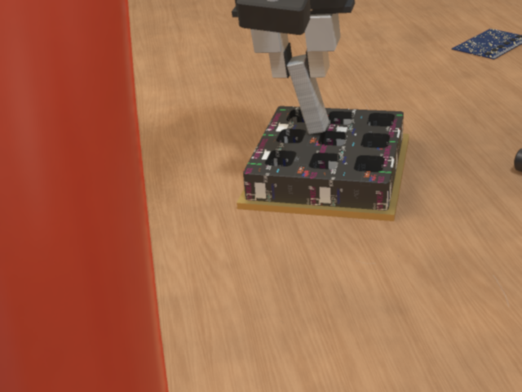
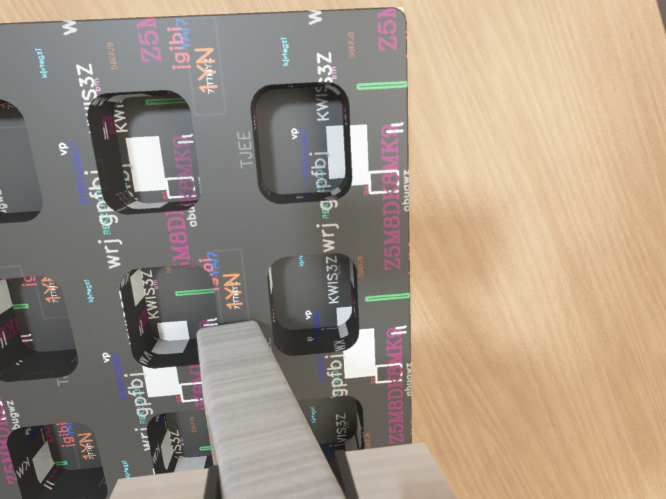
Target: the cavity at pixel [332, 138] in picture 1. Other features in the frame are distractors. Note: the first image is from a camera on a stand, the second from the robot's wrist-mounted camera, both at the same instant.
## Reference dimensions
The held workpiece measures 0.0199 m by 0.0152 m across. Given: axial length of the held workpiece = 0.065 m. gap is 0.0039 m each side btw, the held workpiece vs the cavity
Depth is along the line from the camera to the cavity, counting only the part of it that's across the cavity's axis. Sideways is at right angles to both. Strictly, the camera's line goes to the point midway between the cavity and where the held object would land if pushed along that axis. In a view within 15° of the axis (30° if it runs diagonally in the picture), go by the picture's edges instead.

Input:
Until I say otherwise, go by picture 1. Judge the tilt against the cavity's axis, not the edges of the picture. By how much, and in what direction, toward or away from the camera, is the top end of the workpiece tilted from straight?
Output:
2.0° away from the camera
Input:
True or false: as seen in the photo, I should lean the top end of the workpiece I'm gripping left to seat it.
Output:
False
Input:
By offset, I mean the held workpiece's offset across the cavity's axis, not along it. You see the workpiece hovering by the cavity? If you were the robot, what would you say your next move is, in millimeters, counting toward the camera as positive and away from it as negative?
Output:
+14 mm
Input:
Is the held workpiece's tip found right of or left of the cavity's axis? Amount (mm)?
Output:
Left, 12 mm
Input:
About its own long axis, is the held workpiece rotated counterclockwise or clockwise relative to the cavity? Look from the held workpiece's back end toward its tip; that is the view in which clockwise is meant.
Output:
Clockwise
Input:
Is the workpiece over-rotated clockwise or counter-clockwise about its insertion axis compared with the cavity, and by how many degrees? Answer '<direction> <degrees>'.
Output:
clockwise 2.0
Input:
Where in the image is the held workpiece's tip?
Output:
(319, 128)
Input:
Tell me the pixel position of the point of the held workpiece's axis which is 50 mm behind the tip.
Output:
(302, 75)
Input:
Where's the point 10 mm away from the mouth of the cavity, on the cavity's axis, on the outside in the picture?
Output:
(332, 127)
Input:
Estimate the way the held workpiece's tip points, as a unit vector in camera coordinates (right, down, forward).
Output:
[0.31, 0.84, 0.44]
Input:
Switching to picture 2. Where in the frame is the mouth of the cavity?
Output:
(172, 317)
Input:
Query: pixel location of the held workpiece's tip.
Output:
(230, 359)
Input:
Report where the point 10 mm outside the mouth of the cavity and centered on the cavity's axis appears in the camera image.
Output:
(161, 335)
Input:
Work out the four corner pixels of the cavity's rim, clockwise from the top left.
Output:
(116, 270), (210, 262), (223, 362), (135, 370)
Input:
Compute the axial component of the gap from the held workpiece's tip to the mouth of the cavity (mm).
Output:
3 mm
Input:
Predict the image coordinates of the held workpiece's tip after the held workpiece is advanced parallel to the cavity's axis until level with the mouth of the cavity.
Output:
(231, 353)
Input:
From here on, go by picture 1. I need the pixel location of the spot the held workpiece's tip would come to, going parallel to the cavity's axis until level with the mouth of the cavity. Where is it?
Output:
(319, 131)
